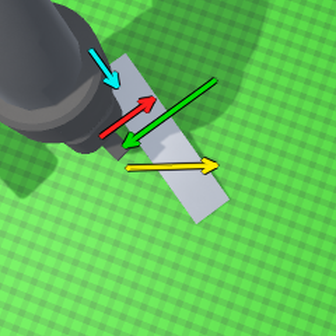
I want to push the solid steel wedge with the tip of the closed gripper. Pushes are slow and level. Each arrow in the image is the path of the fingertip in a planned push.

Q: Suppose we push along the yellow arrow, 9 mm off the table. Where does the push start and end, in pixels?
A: From [128, 167] to [215, 165]

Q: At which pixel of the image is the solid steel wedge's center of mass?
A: [147, 120]

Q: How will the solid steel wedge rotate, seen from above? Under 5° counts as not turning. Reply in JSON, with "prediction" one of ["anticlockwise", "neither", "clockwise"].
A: {"prediction": "anticlockwise"}
